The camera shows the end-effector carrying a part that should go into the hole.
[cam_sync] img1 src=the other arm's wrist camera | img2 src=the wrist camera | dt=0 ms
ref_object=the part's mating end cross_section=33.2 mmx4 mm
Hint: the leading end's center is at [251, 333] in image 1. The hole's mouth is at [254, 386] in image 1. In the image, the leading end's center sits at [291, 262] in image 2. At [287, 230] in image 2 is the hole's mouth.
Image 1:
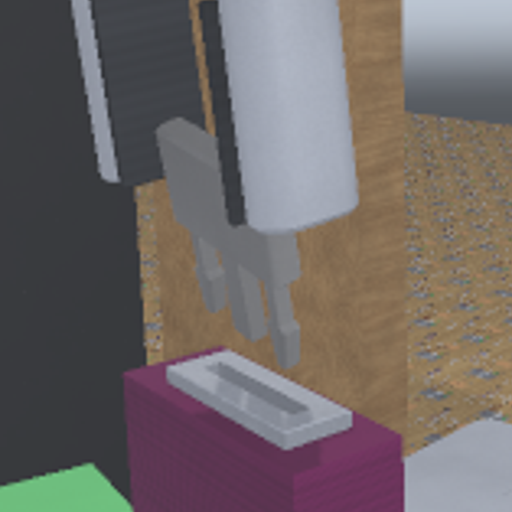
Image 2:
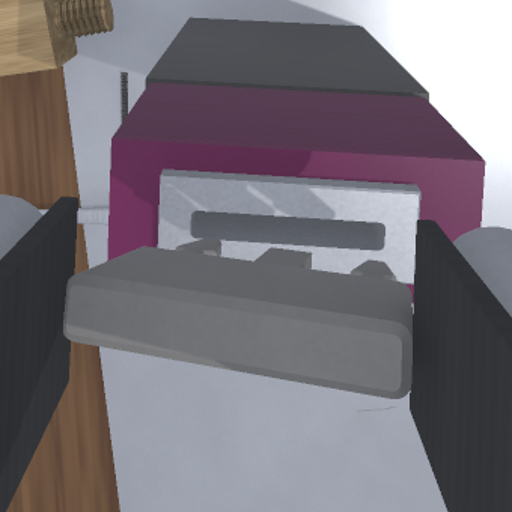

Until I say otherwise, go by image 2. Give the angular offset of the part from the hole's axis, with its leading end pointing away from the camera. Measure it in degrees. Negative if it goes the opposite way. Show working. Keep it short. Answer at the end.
Leading end at [291, 262]
30 mm back along its center line: [253, 303]
If it were straight, that would be at [302, 378]
The difference has a component of 70.2 px nearer to the camera
At about 8.03 px/mm, that's 70.2 / 8.03 = 8.7 mm
Its tail end leans asin(8.7 / 30) = 17° that way, so its leading end points further from the camera
Final answer: 17
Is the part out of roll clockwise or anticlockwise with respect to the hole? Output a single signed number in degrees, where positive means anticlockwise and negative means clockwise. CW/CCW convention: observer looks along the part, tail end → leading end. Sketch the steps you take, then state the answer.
Across its leading end, its midline runs from [201, 250] to [386, 275]
Matched to the hole, that would run from [201, 250] to [386, 275]
So it's rolled about 0°
Final answer: 0
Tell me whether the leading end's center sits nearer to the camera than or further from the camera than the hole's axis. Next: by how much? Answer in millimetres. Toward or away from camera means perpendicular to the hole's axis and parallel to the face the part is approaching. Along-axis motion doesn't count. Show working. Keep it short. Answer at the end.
Image 2: leading end at [291, 262], hole at [287, 230]
Image 1: leading end at [251, 333], hole at [254, 386]
Let g be the gap along the axis, d the offset away from image 2's camera, and s the offset to the right in image 2
s ≈ 0.2 mm
In image 2 it looks 4.9 mm out along the axis: 0.4 g + 0.92 d = 4.9
In image 1 it looks 11.2 mm out along the axis: 0.93 g + 0.25 d + 0.29 s = 11.2
Solving: g = 11.9 mm, d = 0.1 mm
Final answer: 0.1 mm further
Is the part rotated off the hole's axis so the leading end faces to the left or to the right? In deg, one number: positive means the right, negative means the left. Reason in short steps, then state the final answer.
Leading end at [291, 262]
30 mm back along its center line: [253, 303]
If it were straight, that would be at [302, 378]
The difference has a component of 41.6 px to the left
At about 8.29 px/mm, that's 41.6 / 8.29 = 5.0 mm
Its tail end leans asin(5.0 / 30) = 10° that way, so its leading end points to the right
Final answer: 10
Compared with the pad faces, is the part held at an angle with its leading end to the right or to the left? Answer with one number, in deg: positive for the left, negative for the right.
-12
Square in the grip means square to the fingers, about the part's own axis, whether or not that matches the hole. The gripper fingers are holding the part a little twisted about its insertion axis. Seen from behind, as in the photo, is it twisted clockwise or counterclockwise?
Clockwise
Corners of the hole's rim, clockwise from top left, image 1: [201, 367], [221, 361], [311, 408], [291, 415]
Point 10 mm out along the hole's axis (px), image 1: [252, 342]
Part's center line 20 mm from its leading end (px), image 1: [237, 256]
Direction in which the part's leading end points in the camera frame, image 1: [0.13, 0.84, 0.53]
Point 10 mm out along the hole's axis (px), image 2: [289, 256]
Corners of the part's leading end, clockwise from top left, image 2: [202, 237], [387, 262], [386, 289], [200, 263]
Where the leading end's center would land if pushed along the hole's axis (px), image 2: [288, 231]
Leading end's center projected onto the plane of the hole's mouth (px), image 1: [253, 386]
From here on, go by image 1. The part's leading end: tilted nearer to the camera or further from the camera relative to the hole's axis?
Further
